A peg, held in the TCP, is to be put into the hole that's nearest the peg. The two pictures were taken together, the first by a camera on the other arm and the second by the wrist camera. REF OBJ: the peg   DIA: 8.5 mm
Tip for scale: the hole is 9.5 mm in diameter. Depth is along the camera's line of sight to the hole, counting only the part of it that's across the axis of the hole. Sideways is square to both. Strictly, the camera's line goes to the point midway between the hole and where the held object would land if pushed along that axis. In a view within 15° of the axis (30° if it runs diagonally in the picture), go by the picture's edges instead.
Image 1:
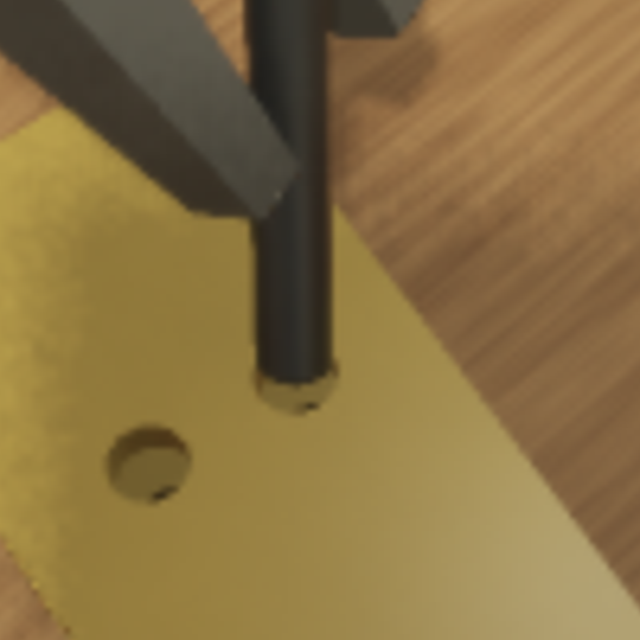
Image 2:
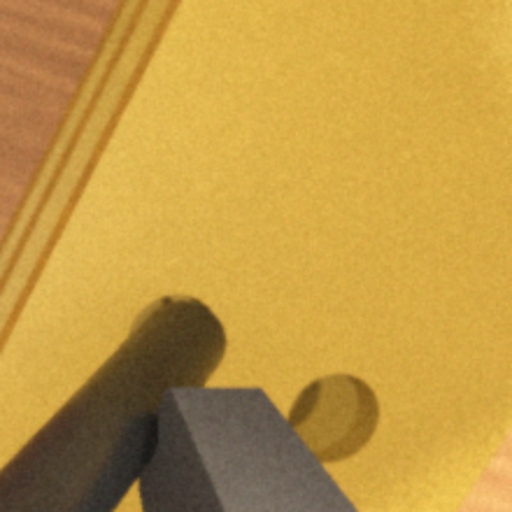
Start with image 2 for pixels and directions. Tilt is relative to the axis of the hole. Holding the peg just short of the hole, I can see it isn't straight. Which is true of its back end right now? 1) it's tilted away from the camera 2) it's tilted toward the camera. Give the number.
2

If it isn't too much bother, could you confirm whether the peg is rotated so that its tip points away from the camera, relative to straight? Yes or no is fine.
Yes

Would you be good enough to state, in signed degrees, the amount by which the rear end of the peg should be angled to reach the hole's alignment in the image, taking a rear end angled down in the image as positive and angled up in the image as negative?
-22°

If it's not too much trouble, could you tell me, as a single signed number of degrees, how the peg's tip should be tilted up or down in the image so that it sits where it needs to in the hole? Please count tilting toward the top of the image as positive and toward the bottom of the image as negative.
-22°

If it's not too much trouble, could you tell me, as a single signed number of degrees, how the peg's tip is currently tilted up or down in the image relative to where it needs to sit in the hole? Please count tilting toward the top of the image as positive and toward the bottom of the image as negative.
+22°

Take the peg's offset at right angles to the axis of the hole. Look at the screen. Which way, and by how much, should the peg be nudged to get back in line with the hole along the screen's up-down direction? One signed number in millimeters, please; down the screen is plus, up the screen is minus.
+0.7 mm

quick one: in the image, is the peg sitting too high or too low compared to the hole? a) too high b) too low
a

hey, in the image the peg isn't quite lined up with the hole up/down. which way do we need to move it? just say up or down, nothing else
down
